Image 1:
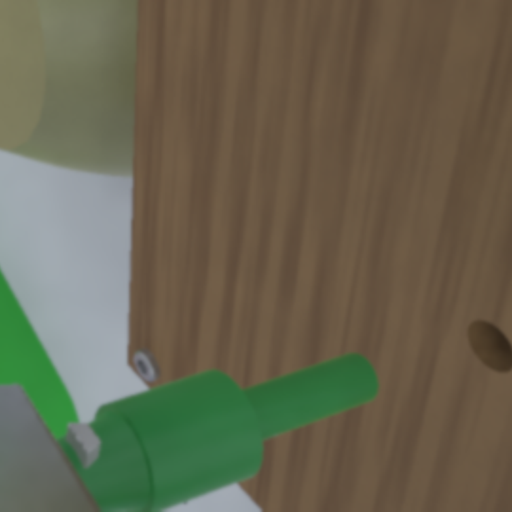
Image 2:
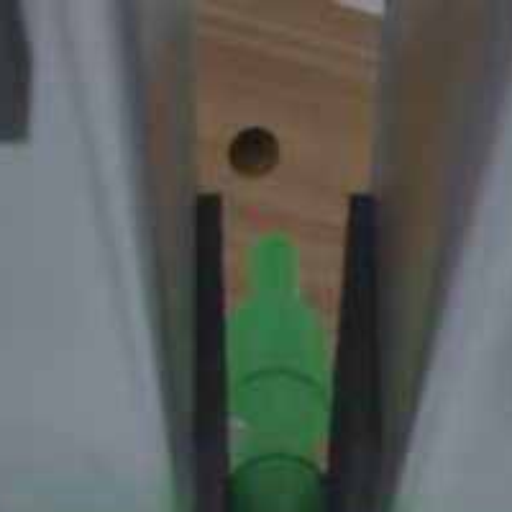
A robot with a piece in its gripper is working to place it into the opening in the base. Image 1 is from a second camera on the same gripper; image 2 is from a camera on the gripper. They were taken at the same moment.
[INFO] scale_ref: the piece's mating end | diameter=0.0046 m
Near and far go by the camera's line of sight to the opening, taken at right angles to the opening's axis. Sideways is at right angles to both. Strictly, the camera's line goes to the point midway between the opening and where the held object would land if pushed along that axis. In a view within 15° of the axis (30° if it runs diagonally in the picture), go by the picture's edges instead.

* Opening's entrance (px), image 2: [254, 153]
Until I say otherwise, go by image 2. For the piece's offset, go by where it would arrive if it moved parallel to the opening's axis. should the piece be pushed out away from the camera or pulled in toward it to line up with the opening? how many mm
pulled in toward the camera, 5 mm
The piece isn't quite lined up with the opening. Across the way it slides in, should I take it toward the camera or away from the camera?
toward
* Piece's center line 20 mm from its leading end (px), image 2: [275, 374]
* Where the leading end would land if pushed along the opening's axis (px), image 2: [253, 202]
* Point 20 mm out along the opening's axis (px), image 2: [291, 248]
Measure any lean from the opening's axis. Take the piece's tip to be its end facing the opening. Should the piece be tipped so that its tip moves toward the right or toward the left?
Its tip should move toward the left.
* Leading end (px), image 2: [273, 256]
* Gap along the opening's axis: 12 mm
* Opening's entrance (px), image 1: [490, 346]
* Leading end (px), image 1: [361, 376]
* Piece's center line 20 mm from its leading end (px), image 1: [184, 438]
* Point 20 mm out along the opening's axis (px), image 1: [333, 442]
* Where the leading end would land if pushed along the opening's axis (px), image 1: [447, 325]
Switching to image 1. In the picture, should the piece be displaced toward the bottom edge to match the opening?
Yes
